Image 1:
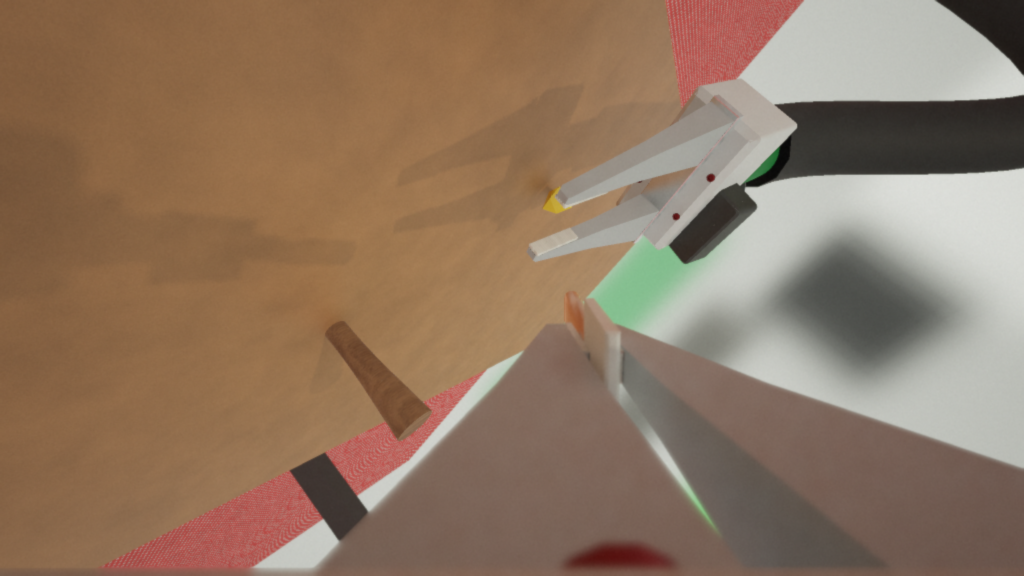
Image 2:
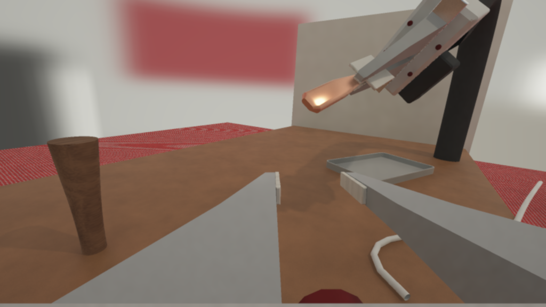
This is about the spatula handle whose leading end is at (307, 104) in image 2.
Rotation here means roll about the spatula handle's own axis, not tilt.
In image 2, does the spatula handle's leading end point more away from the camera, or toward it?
Toward
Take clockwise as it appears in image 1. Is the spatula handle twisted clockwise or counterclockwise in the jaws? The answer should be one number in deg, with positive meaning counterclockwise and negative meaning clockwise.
1
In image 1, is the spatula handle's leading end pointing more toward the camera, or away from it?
Away
